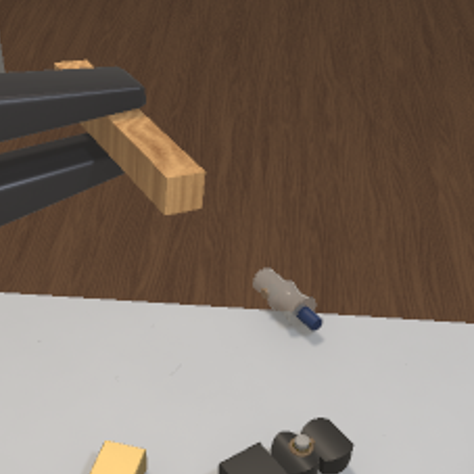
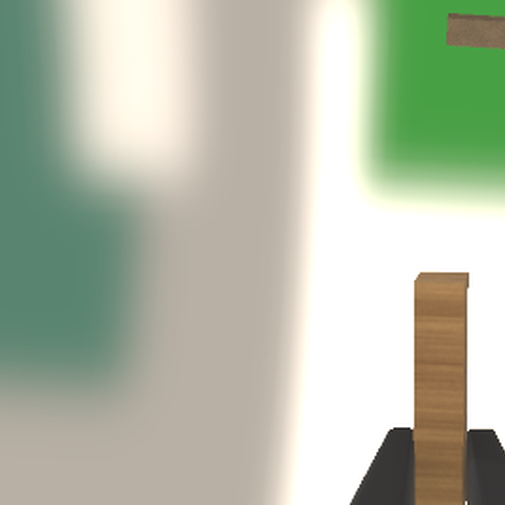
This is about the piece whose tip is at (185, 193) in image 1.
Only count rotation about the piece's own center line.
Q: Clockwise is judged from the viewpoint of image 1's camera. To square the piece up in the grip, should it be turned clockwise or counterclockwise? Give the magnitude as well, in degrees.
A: Counterclockwise, 6°
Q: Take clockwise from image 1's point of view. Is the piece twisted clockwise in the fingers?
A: Yes
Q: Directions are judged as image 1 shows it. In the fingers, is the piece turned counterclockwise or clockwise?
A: Clockwise
